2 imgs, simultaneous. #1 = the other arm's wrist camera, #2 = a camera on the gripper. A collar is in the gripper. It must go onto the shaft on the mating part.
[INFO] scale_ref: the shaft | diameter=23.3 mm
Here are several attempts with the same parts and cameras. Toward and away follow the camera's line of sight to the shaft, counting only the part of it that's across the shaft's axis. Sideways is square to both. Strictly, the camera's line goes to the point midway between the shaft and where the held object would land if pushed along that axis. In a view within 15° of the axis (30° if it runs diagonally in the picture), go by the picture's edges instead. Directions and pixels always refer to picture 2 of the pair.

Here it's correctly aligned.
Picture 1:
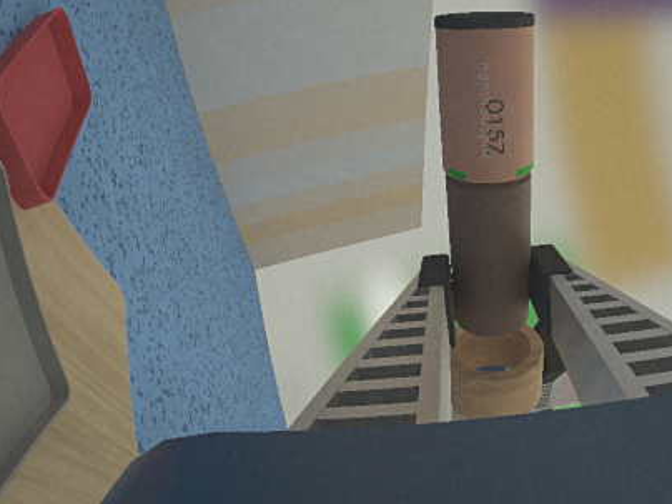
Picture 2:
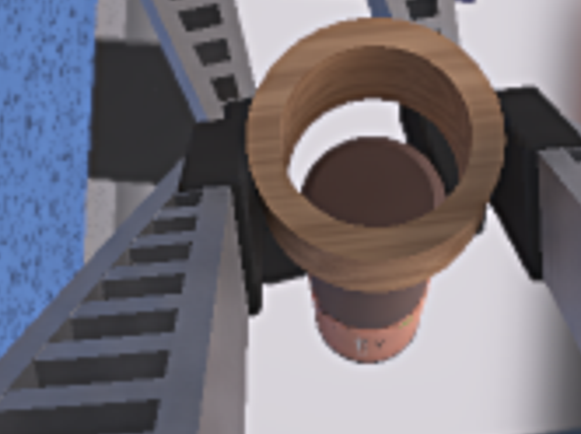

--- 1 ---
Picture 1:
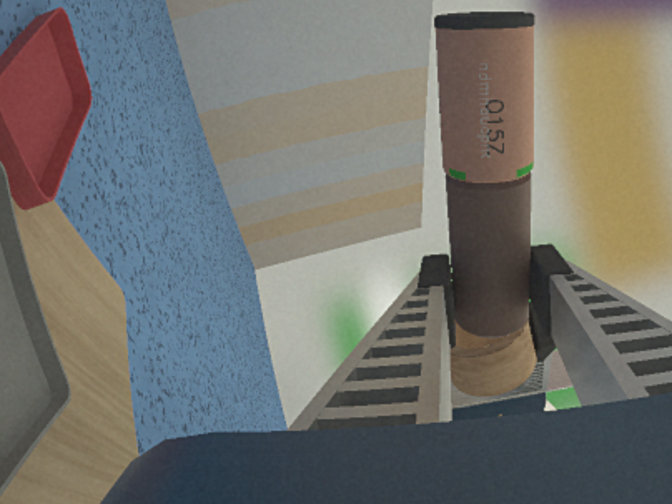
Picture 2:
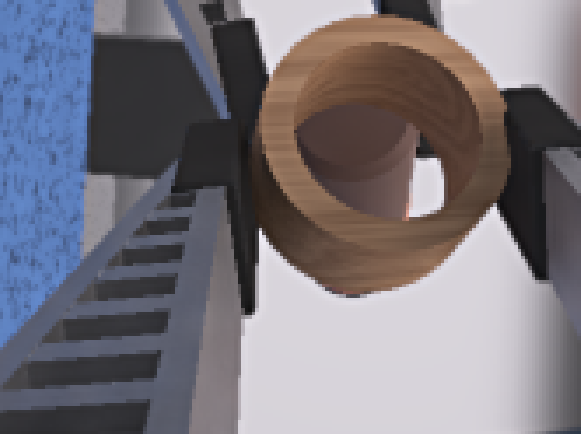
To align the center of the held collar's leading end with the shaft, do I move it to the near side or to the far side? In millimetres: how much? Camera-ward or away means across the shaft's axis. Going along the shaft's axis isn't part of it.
17.1 mm to the far side

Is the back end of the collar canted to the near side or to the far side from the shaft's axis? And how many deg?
3.8 degrees to the far side

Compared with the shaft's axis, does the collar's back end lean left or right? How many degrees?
10.8 degrees right

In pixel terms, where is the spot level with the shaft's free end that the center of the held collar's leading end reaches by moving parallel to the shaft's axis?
(361, 210)

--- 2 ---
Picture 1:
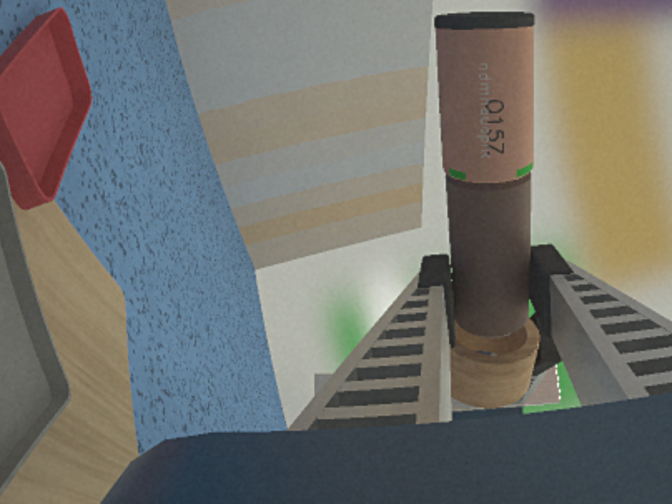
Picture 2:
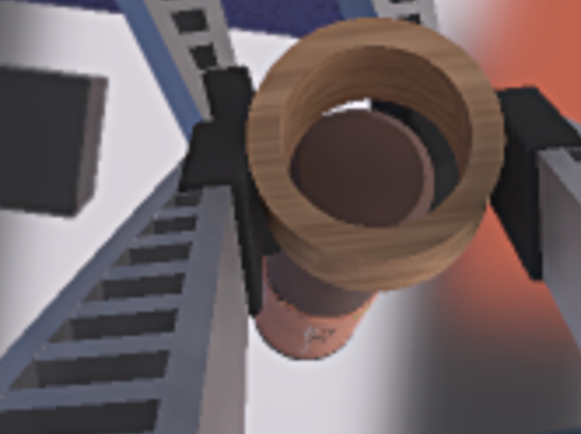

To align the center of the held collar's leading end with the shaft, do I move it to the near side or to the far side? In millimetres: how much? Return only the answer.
3.3 mm to the far side

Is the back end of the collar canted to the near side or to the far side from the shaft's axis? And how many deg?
5.3 degrees to the near side

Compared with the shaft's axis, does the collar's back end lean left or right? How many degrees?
6.6 degrees left

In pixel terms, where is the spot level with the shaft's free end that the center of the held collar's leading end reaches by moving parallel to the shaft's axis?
(366, 196)

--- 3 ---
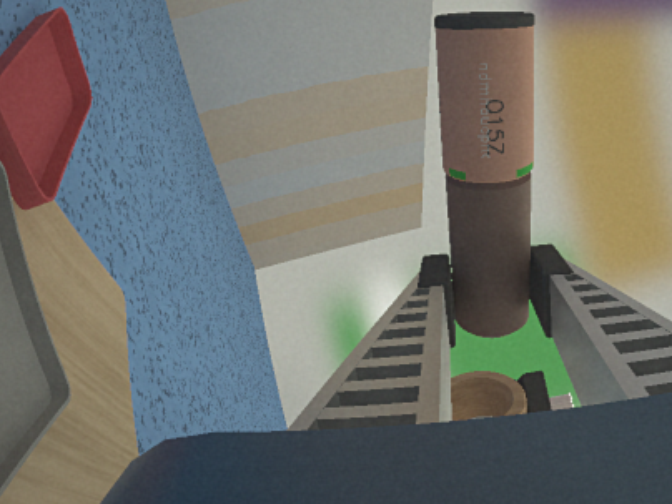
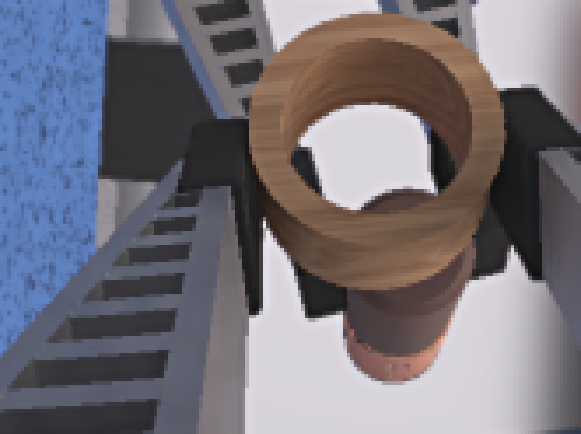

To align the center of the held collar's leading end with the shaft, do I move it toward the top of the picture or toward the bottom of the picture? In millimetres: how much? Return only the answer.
2.4 mm down

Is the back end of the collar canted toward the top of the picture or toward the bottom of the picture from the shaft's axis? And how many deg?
5.3 degrees up

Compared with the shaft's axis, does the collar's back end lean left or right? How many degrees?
1.2 degrees right

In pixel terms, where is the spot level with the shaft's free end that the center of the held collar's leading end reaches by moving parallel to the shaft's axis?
(369, 235)
